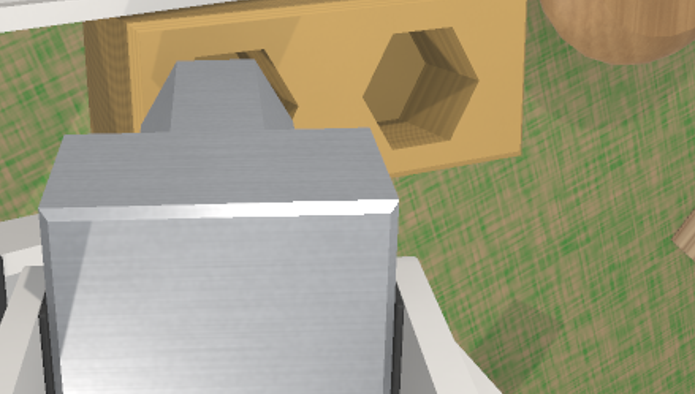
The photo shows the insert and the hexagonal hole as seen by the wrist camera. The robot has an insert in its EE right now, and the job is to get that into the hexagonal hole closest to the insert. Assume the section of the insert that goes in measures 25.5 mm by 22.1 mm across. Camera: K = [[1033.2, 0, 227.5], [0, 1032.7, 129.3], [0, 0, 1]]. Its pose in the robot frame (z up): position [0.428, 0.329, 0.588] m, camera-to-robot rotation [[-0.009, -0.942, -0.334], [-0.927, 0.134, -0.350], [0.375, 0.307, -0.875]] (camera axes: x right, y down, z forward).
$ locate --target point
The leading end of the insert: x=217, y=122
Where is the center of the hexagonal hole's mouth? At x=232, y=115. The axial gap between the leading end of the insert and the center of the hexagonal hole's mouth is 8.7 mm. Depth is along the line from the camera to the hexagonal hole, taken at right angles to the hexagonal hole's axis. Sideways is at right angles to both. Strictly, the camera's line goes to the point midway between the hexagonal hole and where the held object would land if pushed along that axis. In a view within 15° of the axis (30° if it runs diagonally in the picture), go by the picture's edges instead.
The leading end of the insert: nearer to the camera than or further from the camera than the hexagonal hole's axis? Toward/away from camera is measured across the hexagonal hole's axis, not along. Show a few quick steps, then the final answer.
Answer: Leading end at x=217, y=122, hexagonal hole at x=232, y=115
Gap along the axis ≈ 8.7 mm
Pushed straight in, it lands at x=198, y=111
Its miss has a component of 31.1 px nearer to the camera
Scale that way ≈ 5.12 px/mm
Offset = 31.1 / 5.12 = 6.1 mm
Answer: nearer

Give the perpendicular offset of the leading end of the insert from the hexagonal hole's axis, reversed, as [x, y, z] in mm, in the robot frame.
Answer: [-1.6, -6.4, 0.1]

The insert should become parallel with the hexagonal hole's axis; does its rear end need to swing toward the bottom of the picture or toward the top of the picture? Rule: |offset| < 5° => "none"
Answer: up

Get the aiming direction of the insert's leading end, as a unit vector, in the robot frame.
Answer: [0.03, -0.36, -0.93]

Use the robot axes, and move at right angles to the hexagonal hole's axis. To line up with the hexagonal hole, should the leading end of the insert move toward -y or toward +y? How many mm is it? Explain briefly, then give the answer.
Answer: Move toward the bottom of the picture ≈ -2.5 mm, along [-0.81, 0.59, 0.07]
Move further from the camera ≈ 6.1 mm, along [-0.59, -0.81, 0.04]
y: -2.5 × 0.59 + 6.1 × -0.81 = -6.4 mm
Answer: 6.4 mm -y

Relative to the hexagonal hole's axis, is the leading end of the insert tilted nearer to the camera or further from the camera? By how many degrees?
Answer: 14° further

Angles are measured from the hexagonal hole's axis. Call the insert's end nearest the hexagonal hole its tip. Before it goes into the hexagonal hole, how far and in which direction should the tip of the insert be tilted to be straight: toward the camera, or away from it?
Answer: 14° toward the camera
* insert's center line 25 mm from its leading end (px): x=218, y=183
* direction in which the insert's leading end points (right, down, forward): [-0.02, -0.36, 0.93]
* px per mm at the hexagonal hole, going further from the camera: 5.0
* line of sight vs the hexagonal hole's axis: 26°
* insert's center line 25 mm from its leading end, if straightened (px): x=280, y=161
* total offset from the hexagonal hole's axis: 6.6 mm
